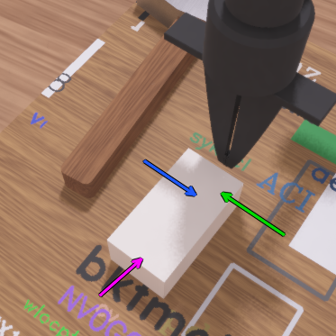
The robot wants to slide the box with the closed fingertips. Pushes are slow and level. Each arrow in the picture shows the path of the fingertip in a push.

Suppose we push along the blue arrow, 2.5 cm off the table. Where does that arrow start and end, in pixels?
From (144, 161) to (194, 194)

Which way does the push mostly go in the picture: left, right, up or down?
right

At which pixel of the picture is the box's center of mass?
(176, 221)

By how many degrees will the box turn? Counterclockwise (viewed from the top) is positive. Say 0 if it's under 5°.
-31
